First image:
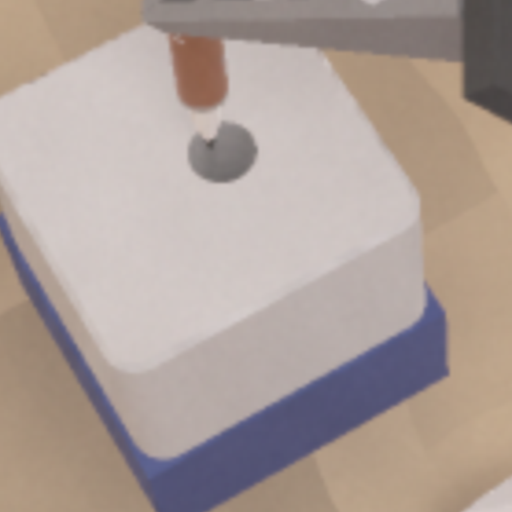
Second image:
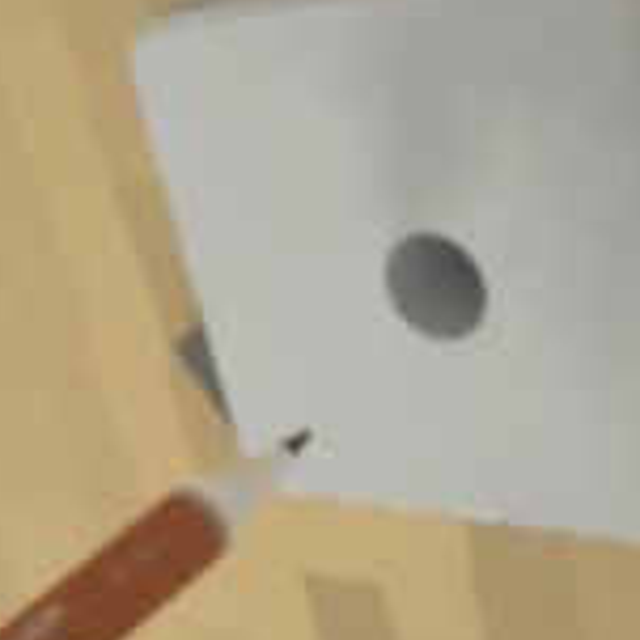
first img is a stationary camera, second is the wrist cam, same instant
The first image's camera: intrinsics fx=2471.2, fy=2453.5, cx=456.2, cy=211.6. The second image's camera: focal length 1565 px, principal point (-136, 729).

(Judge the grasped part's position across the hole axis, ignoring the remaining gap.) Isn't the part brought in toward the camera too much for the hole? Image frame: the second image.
No
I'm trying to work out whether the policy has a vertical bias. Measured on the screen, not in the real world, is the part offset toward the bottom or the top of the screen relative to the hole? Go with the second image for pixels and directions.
Bottom
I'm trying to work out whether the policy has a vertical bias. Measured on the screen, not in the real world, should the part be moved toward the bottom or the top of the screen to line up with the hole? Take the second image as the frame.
Top
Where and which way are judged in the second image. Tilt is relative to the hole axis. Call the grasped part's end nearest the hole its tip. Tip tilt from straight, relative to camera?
3° away from the camera.
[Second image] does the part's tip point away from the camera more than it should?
yes
